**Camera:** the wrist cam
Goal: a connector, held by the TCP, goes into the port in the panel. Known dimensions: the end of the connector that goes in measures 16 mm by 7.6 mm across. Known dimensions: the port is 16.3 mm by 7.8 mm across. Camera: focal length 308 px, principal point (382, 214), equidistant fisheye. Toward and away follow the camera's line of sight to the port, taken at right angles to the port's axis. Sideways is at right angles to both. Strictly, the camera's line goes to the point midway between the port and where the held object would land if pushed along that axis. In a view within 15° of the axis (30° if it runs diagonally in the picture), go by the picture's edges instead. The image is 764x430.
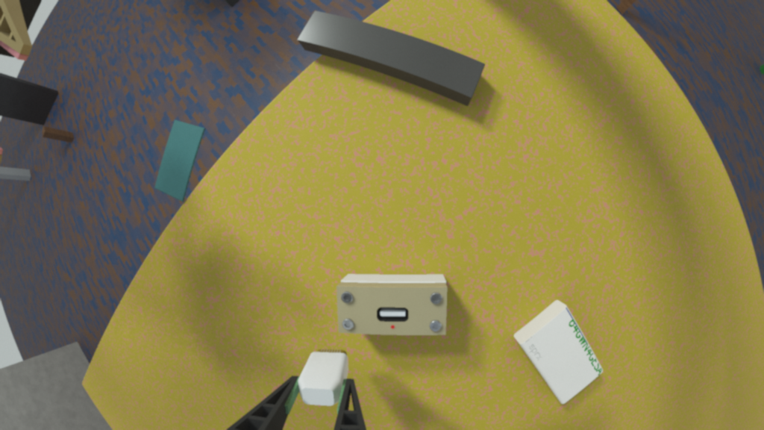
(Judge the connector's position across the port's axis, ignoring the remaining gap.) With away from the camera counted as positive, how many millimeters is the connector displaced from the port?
33 mm
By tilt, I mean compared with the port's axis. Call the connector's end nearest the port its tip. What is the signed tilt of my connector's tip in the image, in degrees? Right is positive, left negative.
-6°
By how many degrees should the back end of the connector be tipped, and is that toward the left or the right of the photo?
6°, toward the left.
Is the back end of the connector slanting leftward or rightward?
It slants rightward.
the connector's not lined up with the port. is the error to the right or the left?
to the left
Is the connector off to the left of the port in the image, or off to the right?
It's off to the left.
